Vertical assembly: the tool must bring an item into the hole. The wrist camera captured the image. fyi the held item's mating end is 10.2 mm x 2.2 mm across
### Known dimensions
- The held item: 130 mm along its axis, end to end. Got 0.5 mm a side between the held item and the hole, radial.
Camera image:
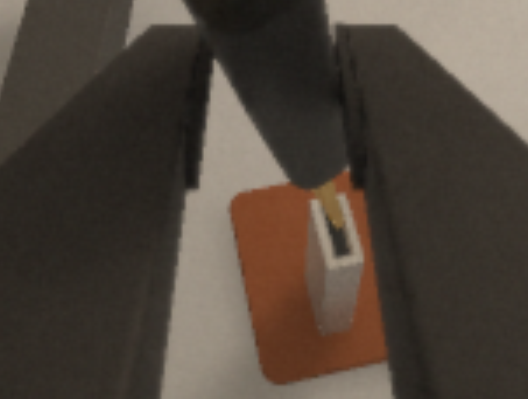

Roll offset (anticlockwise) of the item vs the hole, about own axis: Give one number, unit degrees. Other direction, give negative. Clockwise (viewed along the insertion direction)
19
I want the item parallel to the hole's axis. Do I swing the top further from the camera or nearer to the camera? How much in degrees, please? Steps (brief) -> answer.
If it were straight, the item would be seen about 26° from end-on
It's seen about 9° from end-on
Its top leans 26 - 9 = 17° nearer to the camera, so its tip points further from the camera
Answer: 17 degrees further
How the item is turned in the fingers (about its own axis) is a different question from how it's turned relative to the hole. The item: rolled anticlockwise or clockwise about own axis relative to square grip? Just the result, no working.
anticlockwise
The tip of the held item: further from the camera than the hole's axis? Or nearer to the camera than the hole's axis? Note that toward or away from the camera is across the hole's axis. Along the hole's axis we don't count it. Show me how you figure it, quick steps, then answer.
Tip at (327, 206), hole at (336, 230)
Gap along the axis ≈ 18.7 mm
Pushed straight in, it lands at (323, 244)
Its miss has a component of 15.6 px nearer to the camera
Scale that way ≈ 4.31 px/mm
Offset = 15.6 / 4.31 = 3.6 mm
Answer: nearer
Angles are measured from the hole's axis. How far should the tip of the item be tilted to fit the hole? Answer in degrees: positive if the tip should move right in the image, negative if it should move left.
-4°
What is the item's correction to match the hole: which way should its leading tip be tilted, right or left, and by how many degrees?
Left, 4 degrees
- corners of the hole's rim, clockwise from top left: (323, 208), (337, 205), (350, 252), (335, 255)
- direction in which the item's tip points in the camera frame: [0.12, 0.37, 0.92]
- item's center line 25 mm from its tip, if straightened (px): (333, 144)
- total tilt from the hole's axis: 18 degrees
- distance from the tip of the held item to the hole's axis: 4.4 mm
